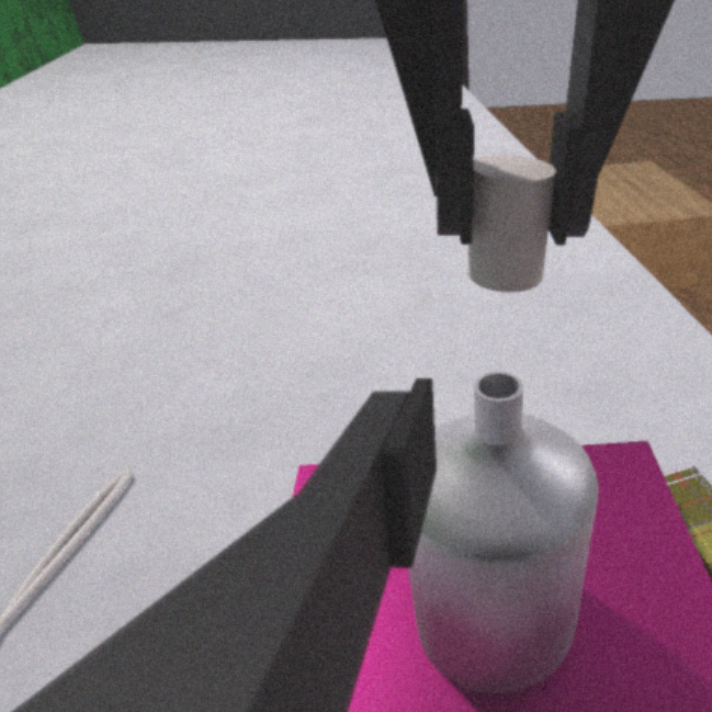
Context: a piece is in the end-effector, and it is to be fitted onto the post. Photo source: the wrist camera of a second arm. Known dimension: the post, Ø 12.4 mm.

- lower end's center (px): (505,275)
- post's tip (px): (498,385)
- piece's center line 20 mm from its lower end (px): (511,187)
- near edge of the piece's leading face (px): (505,293)
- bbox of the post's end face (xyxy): [473, 370, 523, 401]
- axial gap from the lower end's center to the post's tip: 26.9 mm
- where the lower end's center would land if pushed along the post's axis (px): (503,370)
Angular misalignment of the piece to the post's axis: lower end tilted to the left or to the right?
left
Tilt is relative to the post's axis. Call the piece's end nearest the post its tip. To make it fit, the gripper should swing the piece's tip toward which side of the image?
Right
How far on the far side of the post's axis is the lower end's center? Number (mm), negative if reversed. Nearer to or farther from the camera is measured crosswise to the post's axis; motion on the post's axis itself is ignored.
6.5
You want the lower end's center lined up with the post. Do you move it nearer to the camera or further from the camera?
nearer
